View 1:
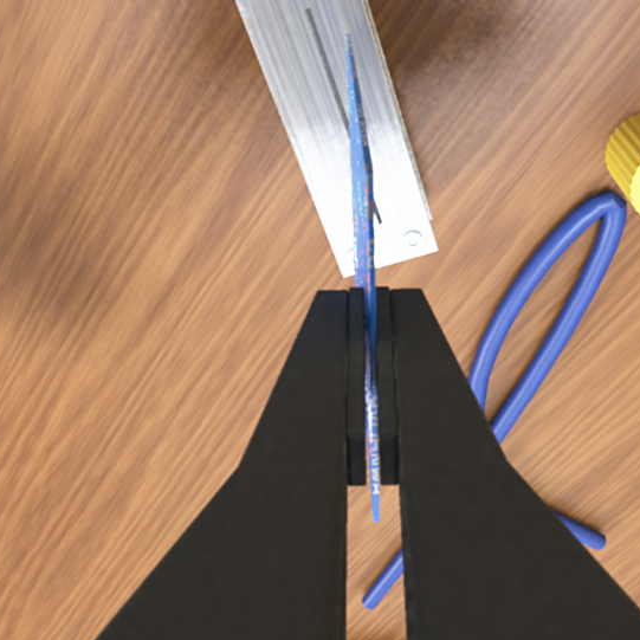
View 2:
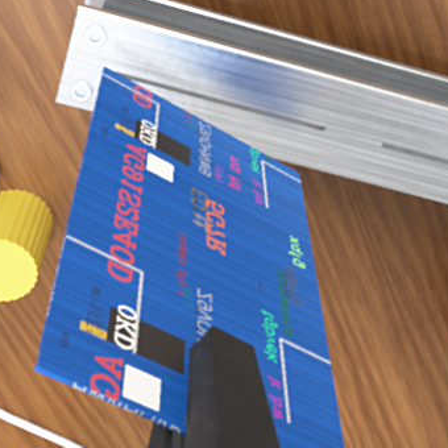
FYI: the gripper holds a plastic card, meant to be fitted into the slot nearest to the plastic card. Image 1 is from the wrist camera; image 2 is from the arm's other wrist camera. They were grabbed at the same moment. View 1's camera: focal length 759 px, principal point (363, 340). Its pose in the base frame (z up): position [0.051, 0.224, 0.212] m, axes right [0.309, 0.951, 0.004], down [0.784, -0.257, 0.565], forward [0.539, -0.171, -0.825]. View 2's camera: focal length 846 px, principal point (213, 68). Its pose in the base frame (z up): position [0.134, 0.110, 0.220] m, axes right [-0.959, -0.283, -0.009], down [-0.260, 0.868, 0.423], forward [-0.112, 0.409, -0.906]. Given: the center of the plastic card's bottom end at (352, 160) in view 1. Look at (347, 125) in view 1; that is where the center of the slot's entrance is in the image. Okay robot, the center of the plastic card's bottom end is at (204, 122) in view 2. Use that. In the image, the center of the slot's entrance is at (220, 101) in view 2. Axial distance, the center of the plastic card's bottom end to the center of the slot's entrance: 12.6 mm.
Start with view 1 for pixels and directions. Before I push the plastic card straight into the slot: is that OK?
No. Swing the plastic card's rear end 2° to the left and 3° further from the camera, pivoting on its tip. Turn it 17° anticlockwise, as seen from its rear end. Move the plastic card 1 mm to the left and 4 mm nearer to the camera. Then slide it straight in.
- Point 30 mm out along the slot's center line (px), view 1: (345, 173)
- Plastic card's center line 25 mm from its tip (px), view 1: (356, 200)
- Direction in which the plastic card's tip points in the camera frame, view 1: [-0.04, -0.52, 0.85]
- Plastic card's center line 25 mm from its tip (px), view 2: (204, 186)
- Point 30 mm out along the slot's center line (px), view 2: (220, 165)
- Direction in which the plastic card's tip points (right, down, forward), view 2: [-0.01, -0.48, 0.88]
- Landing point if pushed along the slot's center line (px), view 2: (205, 97)
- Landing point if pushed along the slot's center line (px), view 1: (352, 140)
